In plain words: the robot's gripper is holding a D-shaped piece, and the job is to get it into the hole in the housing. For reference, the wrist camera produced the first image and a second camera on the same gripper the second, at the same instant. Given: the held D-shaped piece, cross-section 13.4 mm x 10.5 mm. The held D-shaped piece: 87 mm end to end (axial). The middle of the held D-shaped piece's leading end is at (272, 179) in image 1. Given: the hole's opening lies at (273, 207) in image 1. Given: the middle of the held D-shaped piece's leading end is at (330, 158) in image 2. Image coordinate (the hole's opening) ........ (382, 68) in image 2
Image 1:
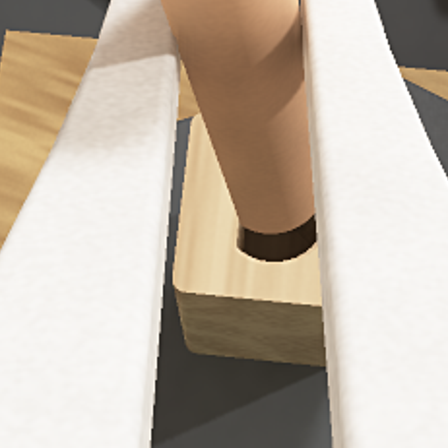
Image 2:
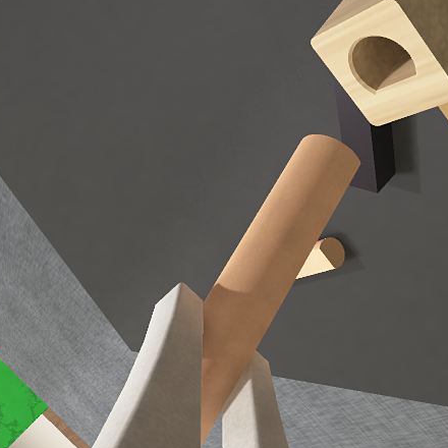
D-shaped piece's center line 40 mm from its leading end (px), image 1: (236, 46)
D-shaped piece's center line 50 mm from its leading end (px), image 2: (206, 371)
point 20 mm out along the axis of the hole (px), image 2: (338, 128)
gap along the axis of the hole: 0.0303 m
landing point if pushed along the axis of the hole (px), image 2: (399, 62)
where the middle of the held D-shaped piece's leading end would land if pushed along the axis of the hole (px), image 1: (268, 240)

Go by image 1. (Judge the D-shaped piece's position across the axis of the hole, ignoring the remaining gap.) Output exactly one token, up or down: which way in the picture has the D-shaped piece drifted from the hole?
down

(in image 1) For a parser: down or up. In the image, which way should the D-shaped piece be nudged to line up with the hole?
up

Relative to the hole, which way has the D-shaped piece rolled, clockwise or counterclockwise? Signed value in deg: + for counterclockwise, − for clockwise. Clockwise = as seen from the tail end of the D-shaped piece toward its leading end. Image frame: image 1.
6

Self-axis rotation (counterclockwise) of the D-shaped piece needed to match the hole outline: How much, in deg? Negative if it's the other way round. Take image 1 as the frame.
-6

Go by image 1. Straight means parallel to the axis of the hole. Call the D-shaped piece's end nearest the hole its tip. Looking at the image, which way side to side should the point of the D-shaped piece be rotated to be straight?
Left

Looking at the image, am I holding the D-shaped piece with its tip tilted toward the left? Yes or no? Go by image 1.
No

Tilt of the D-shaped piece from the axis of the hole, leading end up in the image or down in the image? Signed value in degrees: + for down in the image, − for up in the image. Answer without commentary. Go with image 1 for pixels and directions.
3

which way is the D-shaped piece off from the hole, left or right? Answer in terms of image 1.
left

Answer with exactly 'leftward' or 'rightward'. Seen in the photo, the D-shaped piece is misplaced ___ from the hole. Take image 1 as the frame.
leftward

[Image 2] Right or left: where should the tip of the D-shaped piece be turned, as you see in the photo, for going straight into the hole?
right

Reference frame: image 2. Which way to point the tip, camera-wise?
Away from the camera.

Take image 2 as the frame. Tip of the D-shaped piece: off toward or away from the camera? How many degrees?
Toward, 4°
